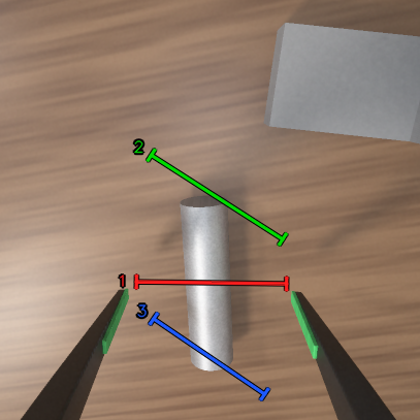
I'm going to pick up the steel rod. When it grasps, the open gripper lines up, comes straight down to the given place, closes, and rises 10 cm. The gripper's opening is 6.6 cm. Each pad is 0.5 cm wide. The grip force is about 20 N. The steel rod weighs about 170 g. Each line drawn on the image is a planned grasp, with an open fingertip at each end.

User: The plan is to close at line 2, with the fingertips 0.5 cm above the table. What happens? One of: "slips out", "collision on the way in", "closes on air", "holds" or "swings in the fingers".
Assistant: slips out
